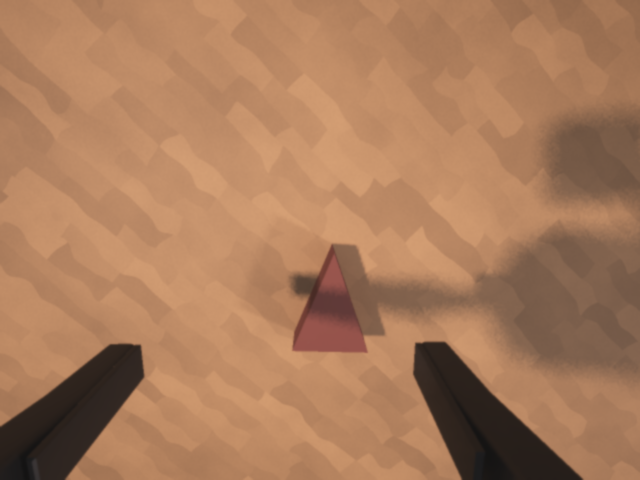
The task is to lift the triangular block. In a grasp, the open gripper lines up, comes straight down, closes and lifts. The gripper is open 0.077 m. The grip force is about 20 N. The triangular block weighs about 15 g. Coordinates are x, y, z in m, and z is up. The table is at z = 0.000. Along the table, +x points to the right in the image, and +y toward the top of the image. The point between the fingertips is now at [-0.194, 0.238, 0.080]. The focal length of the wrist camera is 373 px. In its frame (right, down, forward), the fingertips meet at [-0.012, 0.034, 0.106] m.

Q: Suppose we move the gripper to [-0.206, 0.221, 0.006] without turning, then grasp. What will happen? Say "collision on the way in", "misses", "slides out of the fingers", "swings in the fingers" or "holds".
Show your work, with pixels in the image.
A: Open fingertips: [189, 312] and [347, 311]
Their height above the table: 0.006 m
Way in: a finger hits the triangular block at [350, 314].
Answer: collision on the way in

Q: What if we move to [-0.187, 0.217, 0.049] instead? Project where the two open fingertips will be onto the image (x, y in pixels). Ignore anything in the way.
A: [205, 365] and [408, 363]

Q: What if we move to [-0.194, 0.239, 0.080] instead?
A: [143, 356] and [413, 354]

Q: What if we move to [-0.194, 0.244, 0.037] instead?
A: [190, 288] and [385, 287]

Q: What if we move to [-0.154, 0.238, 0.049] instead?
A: [289, 313] and [497, 311]

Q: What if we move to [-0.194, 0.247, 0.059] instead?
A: [168, 303] and [398, 302]
